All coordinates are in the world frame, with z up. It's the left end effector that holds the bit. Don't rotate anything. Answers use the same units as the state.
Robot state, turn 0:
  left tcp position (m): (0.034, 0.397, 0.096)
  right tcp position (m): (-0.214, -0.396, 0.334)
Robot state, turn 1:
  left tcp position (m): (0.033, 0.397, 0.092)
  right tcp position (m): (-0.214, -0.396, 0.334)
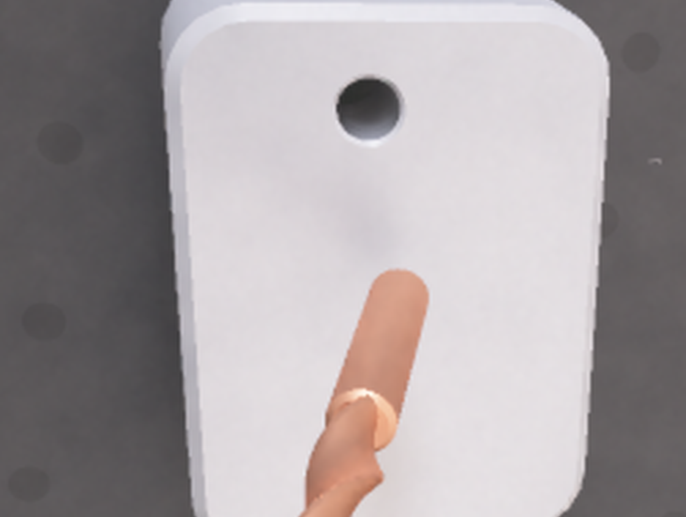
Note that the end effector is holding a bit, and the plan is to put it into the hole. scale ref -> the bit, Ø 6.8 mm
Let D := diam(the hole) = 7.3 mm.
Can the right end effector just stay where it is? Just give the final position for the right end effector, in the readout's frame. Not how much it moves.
(-0.214, -0.396, 0.334)
